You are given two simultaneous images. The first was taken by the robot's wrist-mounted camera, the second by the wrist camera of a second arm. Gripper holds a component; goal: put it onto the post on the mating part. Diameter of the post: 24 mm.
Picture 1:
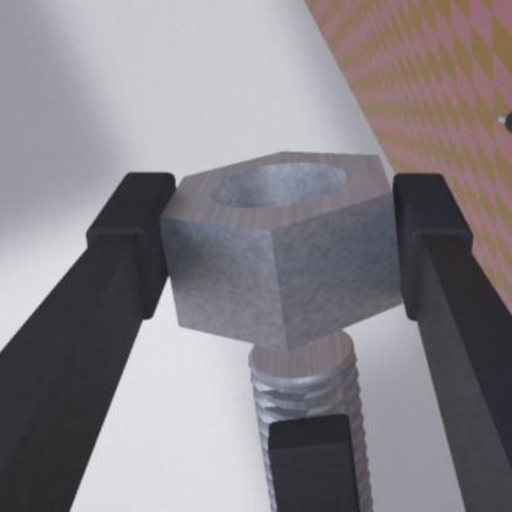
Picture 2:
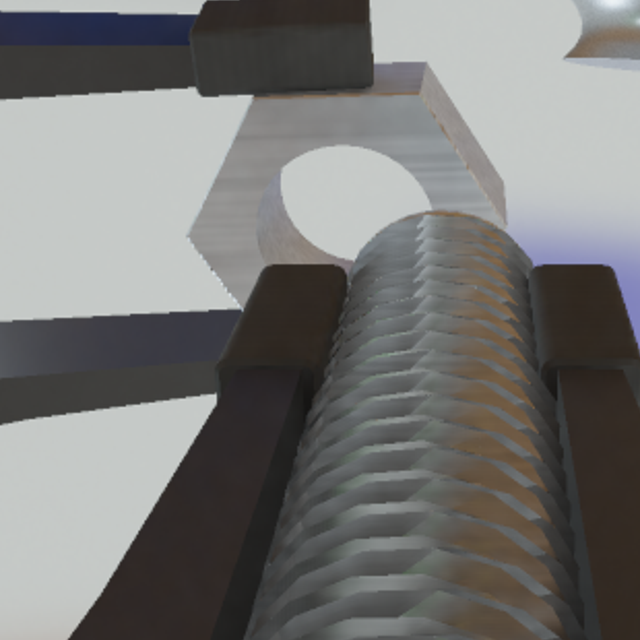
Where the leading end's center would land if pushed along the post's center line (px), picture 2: (326, 294)
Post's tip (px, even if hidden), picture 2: (442, 299)
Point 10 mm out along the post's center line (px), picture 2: (444, 267)

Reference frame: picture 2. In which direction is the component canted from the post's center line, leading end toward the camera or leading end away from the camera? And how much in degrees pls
0.0°
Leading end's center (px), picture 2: (346, 232)
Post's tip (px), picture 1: (300, 348)
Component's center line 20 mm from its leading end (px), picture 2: (360, 187)
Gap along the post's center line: 0.0215 m
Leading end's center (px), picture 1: (291, 286)
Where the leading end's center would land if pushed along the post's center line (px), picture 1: (305, 386)
